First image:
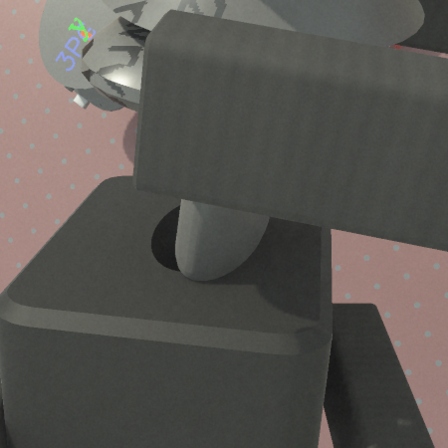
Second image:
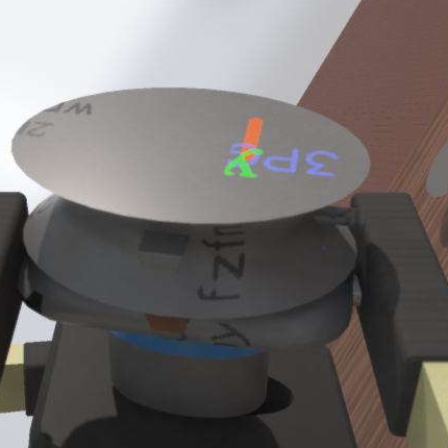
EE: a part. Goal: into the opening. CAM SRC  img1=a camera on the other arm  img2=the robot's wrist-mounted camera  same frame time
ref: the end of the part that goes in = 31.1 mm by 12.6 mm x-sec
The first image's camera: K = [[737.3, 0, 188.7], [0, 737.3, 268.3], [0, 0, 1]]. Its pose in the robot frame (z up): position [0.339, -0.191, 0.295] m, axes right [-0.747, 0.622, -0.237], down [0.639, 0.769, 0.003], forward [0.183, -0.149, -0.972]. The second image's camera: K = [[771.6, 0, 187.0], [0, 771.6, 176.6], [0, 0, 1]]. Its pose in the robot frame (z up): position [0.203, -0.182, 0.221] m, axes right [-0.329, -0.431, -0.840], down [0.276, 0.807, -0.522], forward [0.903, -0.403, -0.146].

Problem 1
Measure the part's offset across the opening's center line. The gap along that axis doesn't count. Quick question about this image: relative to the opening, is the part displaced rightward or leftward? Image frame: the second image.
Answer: It's displaced leftward.
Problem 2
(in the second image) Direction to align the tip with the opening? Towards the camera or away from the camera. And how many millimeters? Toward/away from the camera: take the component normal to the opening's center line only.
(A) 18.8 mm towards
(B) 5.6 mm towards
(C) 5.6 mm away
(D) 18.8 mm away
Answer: C
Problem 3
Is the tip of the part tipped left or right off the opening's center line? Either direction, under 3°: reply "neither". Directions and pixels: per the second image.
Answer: Right
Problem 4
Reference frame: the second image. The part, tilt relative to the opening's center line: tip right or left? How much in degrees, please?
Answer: Right, 7°
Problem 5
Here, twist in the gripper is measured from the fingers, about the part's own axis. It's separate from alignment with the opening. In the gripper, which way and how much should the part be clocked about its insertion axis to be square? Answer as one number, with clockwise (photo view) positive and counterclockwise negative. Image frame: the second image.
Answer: -11°
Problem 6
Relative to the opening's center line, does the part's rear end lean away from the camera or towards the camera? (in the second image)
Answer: Towards
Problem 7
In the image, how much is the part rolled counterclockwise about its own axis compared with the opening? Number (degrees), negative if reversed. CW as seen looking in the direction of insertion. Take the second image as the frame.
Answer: -11
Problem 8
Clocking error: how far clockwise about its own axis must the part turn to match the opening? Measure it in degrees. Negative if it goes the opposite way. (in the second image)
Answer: -11
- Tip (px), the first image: [223, 234]
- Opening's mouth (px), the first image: [199, 231]
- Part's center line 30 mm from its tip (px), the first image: [255, 55]
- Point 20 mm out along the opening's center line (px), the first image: [204, 116]
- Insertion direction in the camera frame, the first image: [-0.03, 0.91, 0.42]
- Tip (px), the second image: [187, 391]
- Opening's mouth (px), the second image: [212, 387]
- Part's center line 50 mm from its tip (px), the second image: [187, 179]
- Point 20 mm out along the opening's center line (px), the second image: [229, 307]
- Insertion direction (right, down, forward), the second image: [-0.15, 0.89, 0.42]
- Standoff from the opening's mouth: 2.2 mm
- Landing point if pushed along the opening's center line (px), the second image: [185, 400]
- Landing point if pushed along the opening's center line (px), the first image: [223, 246]
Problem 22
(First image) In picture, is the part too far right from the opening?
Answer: Yes
